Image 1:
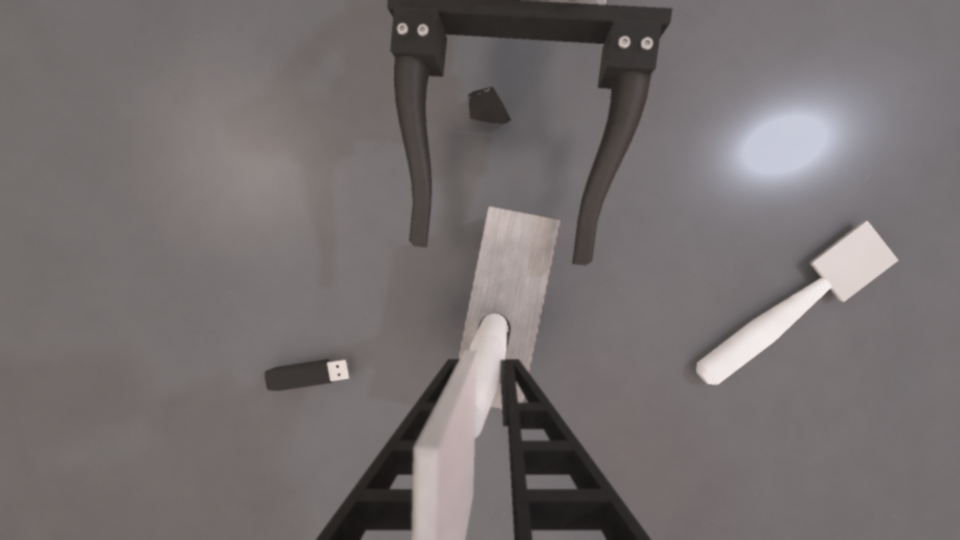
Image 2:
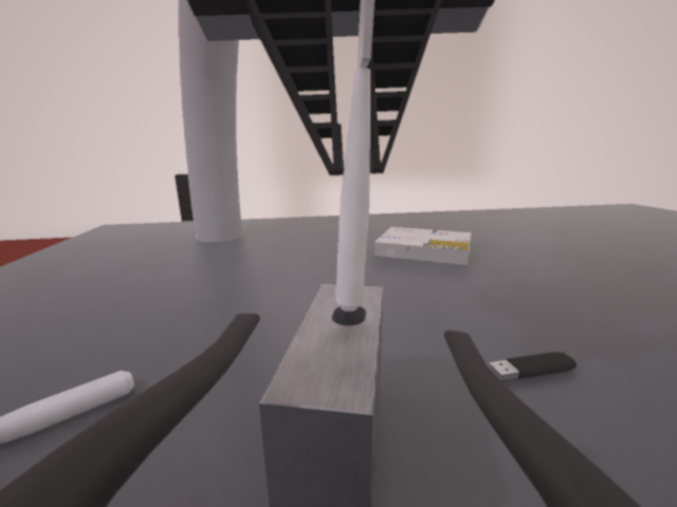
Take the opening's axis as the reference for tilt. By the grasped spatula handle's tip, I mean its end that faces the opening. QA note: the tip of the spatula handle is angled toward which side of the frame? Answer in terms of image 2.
Left

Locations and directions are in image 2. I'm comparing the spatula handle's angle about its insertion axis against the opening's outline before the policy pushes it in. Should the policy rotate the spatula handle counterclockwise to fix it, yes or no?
No.

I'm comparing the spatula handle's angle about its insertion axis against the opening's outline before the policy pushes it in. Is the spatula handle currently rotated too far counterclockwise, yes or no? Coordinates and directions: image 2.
Yes.

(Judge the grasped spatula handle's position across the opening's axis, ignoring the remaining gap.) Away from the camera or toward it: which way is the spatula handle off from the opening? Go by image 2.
toward

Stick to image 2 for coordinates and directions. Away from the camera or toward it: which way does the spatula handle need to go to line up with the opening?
away

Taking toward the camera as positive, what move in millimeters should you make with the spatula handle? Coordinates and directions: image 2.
-3 mm
